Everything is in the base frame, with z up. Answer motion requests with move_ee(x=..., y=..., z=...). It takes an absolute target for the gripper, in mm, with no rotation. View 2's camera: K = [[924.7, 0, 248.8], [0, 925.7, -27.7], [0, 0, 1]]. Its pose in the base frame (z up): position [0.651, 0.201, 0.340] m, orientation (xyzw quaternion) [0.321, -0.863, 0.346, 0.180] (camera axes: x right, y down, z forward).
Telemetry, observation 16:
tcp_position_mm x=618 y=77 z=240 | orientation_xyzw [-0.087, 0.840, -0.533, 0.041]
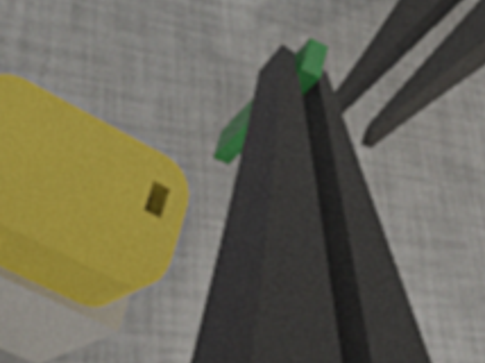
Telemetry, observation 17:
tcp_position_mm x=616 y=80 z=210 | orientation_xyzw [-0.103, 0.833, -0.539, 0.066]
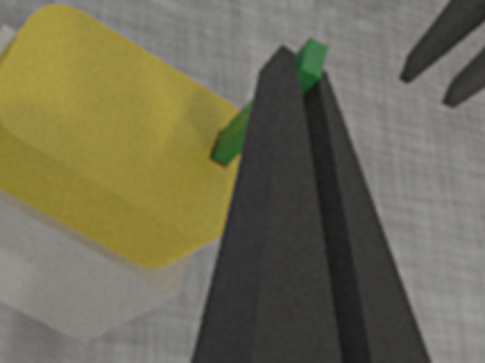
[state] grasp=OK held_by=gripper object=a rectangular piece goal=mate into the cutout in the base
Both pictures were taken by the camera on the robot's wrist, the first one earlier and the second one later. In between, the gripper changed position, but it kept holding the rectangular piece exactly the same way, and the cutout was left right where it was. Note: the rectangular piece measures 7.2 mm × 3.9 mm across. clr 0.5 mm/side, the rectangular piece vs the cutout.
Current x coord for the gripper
616 mm
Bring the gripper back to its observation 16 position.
move_ee(x=618, y=77, z=240)
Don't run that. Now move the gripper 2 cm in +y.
move_ee(x=616, y=100, z=210)
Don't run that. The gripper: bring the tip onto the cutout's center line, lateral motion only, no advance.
move_ee(x=616, y=80, z=210)
